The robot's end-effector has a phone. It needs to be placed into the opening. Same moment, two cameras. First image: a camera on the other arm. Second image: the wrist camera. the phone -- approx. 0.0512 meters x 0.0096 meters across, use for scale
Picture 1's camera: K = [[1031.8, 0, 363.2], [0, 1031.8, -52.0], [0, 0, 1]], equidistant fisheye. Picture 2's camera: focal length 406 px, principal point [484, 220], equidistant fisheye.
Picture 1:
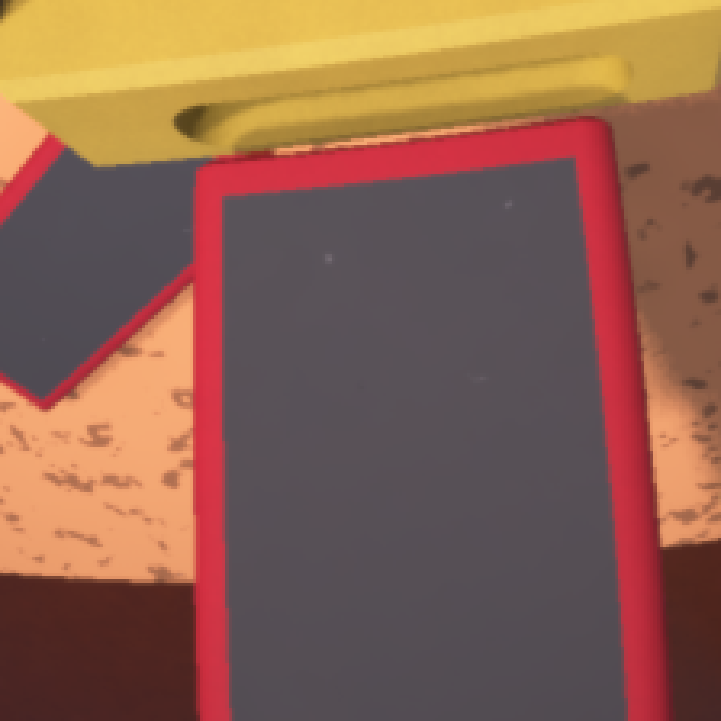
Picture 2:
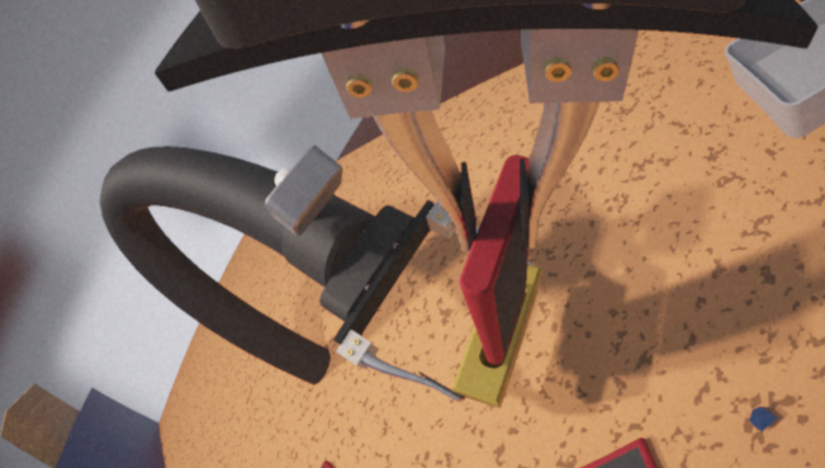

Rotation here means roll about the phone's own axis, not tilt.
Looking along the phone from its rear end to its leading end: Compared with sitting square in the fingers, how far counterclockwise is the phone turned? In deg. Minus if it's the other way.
-20
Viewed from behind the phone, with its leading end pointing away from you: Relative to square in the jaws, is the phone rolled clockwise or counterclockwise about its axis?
Clockwise
